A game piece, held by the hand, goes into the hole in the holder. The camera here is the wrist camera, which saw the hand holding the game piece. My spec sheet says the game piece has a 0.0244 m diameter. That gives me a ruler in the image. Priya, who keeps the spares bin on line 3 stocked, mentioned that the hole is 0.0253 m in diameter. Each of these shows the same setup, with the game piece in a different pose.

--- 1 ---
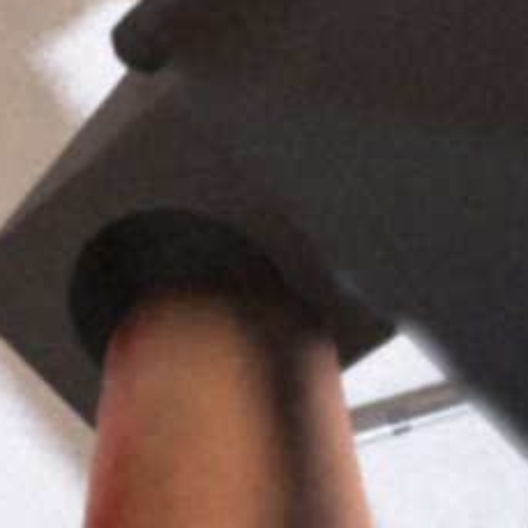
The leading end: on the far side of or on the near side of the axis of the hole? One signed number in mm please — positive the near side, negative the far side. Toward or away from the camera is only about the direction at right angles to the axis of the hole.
-3
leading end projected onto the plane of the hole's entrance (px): x=226, y=351

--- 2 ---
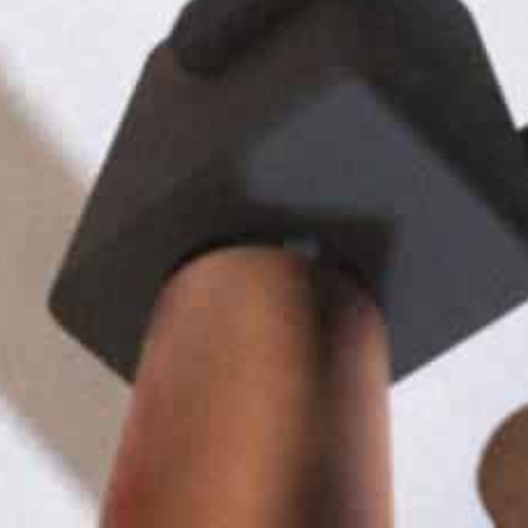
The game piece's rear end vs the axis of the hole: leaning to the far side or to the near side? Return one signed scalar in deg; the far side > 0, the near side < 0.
4
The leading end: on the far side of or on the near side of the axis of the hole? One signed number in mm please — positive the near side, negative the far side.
4
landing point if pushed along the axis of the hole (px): x=271, y=295

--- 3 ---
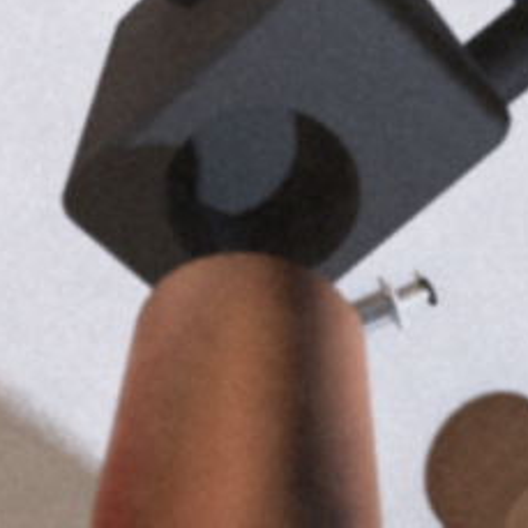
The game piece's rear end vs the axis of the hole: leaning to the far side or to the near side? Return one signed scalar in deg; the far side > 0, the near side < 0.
5
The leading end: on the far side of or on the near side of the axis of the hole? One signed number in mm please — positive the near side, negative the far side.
-4
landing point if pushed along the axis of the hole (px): x=242, y=227

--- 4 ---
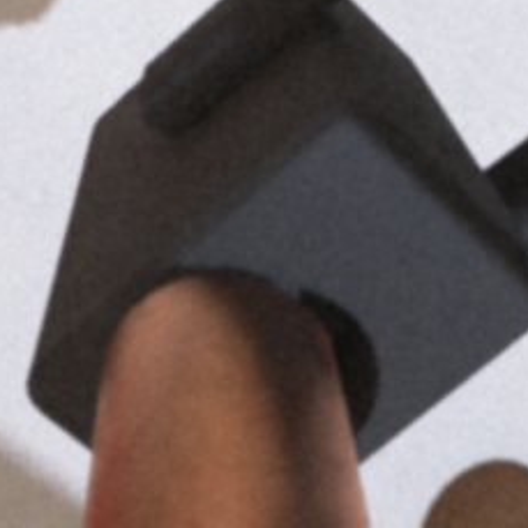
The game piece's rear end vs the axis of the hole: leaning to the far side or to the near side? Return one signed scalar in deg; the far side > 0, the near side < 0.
-1
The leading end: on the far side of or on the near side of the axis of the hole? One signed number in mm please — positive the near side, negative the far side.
3
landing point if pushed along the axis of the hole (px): x=219, y=365

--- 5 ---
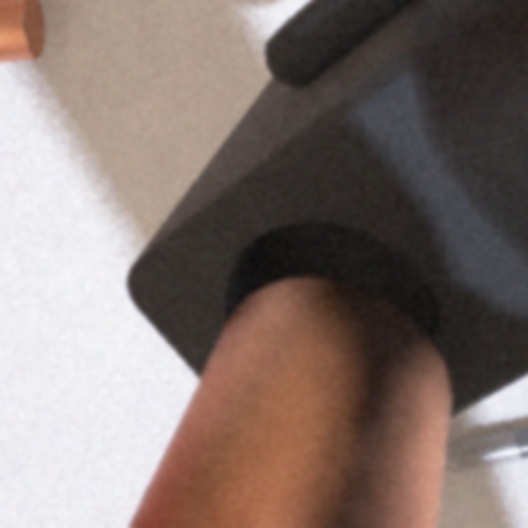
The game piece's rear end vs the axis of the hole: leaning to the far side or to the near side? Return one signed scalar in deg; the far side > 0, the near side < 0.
0
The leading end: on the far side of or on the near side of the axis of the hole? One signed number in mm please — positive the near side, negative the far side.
-1
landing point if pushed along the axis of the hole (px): x=345, y=335
